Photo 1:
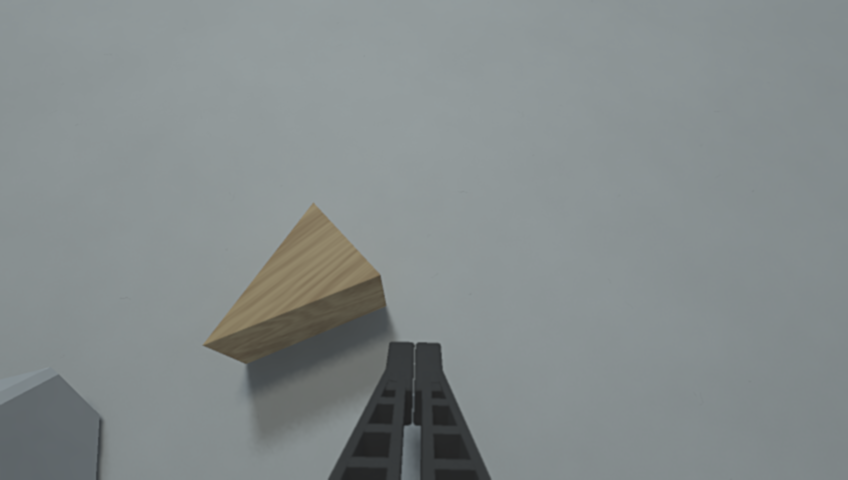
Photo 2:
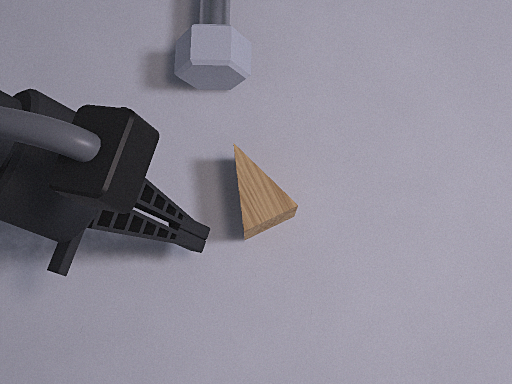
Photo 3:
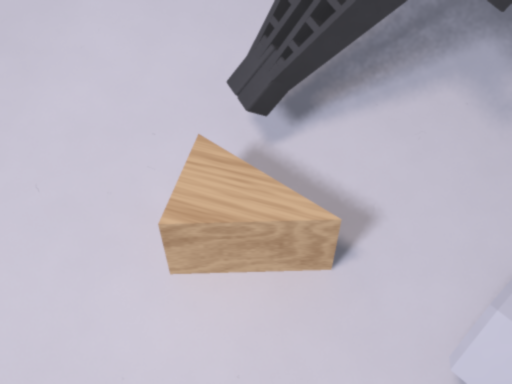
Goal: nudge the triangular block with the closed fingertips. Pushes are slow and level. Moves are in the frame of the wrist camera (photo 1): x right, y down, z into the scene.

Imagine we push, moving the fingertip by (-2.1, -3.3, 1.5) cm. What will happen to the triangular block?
It slides, and turns counterclockwise by about 30° (seen from above).
